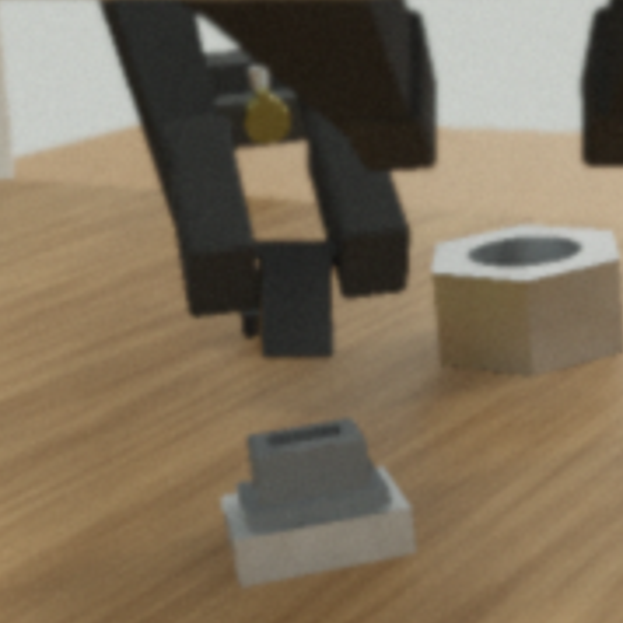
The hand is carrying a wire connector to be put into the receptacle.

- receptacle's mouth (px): (304, 435)
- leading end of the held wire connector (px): (297, 358)
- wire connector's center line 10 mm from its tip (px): (295, 279)
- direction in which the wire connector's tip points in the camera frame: [0.03, 1.00, -0.09]
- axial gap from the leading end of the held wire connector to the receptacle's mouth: 11 mm
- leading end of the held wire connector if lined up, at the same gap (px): (294, 353)
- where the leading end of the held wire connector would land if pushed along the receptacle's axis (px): (307, 441)

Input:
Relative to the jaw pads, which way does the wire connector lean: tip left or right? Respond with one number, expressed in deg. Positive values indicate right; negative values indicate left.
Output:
-6

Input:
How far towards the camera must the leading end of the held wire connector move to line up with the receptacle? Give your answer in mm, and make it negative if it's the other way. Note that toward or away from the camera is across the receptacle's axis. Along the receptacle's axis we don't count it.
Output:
-3

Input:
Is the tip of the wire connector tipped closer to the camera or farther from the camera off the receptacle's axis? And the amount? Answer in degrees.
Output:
closer, 15°

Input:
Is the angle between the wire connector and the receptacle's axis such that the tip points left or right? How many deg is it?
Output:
left, 6°
